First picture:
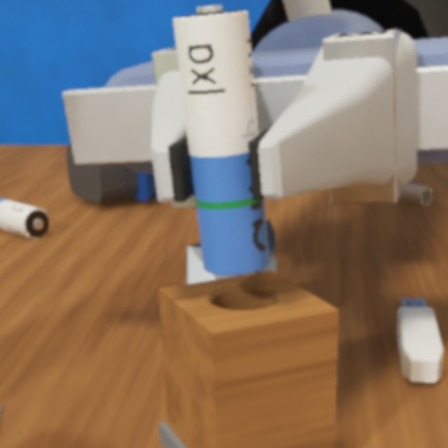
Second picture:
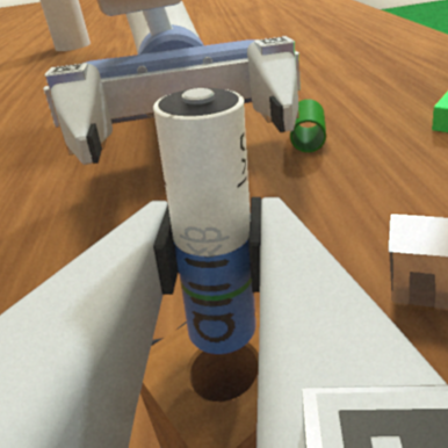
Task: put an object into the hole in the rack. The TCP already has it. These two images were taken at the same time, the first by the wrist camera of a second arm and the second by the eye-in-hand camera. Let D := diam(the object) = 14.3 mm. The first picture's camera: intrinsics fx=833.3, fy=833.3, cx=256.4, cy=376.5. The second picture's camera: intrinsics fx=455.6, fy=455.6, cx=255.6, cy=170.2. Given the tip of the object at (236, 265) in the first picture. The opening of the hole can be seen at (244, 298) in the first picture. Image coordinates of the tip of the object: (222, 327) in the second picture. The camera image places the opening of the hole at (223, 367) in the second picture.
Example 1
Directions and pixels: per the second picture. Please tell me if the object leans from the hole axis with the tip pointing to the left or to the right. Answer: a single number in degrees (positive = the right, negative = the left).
-4

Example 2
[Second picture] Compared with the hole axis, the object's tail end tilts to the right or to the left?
right

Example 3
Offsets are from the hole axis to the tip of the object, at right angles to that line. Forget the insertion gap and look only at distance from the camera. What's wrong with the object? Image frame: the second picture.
Too far from the camera.

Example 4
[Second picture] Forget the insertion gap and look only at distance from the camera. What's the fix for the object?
Move it toward the camera.

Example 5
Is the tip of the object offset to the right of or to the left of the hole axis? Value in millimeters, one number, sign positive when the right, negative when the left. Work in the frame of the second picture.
1.5

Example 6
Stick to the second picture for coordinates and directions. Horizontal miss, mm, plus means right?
1.5 mm
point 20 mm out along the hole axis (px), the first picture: (242, 208)
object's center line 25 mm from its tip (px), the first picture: (224, 147)
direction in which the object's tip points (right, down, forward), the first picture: [0.09, 0.91, 0.41]
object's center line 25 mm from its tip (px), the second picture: (212, 229)
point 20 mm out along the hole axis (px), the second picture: (207, 298)
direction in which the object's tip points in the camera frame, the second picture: [0.04, 0.88, 0.47]
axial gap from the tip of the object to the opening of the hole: 8.4 mm
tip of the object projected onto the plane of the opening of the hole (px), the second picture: (227, 354)
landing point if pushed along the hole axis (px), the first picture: (237, 302)

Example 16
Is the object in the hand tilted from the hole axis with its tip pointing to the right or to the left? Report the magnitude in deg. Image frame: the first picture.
4° right
